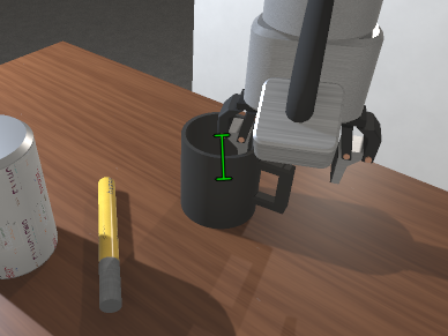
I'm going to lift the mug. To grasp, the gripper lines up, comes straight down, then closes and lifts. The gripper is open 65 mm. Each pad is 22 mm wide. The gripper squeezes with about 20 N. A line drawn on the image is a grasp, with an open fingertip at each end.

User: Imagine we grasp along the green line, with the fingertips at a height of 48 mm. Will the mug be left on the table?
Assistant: Yes.
